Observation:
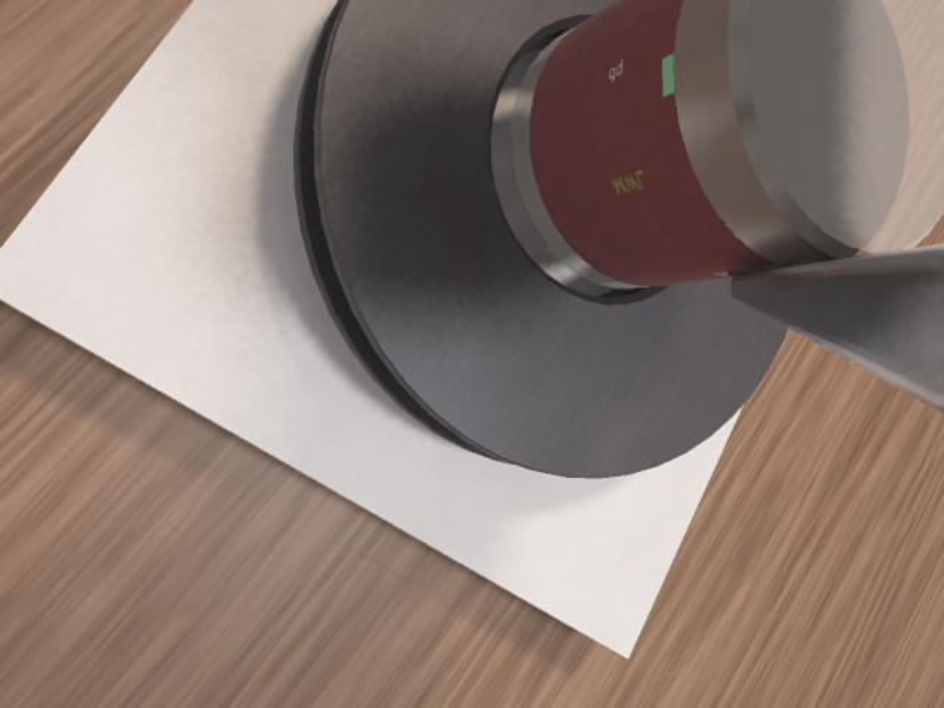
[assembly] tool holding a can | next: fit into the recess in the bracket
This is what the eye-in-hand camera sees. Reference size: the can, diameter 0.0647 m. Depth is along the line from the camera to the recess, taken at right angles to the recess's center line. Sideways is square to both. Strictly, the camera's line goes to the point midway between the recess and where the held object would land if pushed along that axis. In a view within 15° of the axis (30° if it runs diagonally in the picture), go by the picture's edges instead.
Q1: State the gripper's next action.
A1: It's lined up and straight, so push it straight in.
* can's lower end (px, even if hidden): (616, 159)
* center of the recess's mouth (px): (612, 161)
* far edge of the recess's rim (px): (705, 130)
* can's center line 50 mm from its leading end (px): (781, 104)
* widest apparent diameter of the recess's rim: 276 px
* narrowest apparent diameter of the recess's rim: 212 px
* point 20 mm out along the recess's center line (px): (667, 143)
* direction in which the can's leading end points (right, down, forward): [-0.47, -0.01, 0.88]
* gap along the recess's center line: 2 mm
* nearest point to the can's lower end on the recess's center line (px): (616, 160)
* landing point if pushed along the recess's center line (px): (612, 161)
